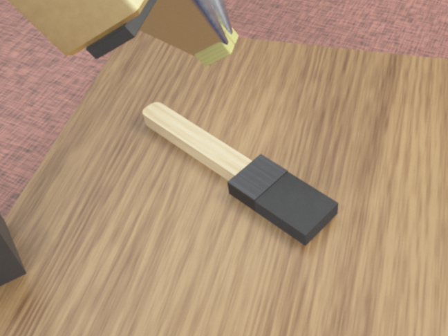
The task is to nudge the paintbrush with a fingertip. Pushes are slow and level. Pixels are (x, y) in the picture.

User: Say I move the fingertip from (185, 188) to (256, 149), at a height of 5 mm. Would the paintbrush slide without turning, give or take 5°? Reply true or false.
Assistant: false
